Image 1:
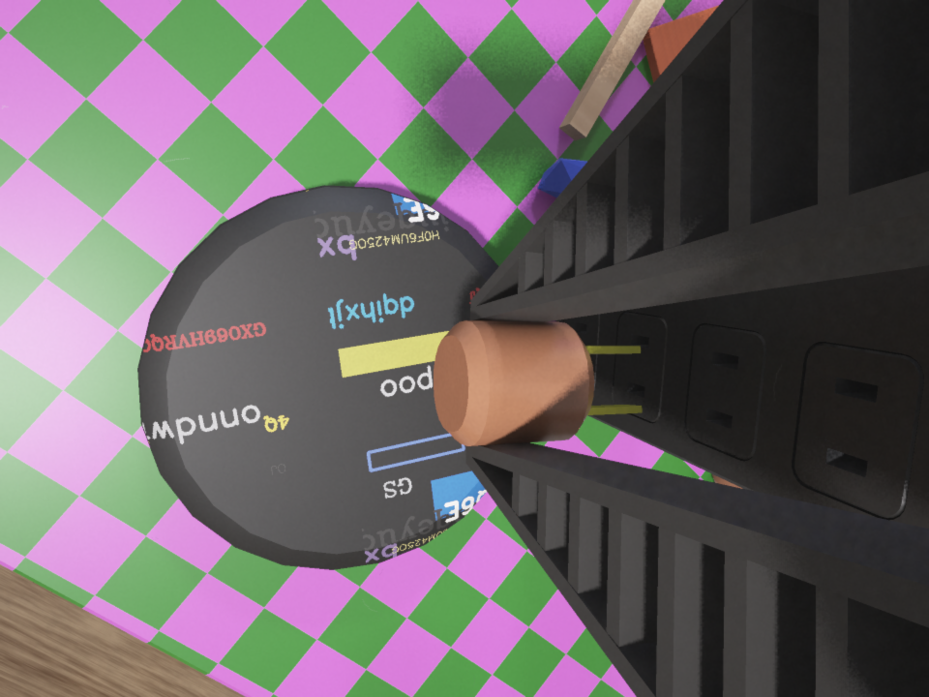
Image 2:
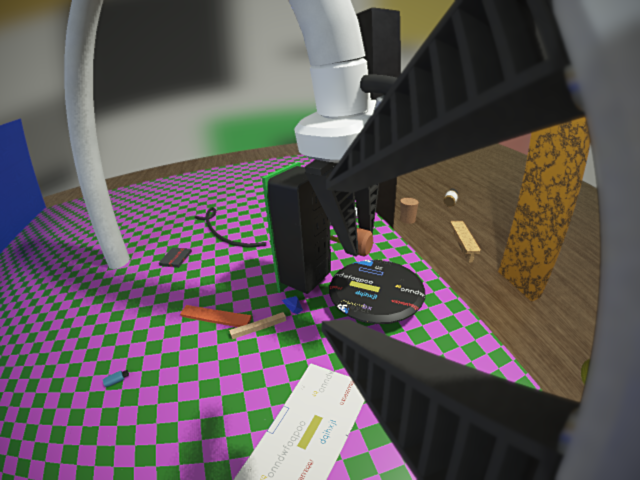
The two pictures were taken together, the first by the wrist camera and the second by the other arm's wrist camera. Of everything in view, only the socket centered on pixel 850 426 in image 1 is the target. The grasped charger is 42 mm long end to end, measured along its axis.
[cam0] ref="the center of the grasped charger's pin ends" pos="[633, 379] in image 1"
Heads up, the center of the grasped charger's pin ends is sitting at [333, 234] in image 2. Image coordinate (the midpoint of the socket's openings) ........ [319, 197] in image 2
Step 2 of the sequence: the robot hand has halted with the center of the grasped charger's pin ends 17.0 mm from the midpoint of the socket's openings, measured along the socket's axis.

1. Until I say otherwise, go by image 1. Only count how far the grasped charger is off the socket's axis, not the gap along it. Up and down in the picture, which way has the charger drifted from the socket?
Up
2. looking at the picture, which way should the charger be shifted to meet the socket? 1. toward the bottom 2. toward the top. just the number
1
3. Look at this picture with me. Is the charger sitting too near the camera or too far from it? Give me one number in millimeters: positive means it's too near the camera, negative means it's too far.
-37.0 mm
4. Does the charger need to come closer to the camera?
Yes.
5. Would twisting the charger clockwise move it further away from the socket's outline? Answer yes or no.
No
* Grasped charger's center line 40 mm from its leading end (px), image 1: [460, 383]
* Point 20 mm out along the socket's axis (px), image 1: [758, 432]
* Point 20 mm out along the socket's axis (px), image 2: [336, 201]
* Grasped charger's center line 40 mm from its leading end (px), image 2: [367, 244]
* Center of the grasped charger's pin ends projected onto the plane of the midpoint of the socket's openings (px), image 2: [320, 230]
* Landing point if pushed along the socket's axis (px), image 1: [697, 377]
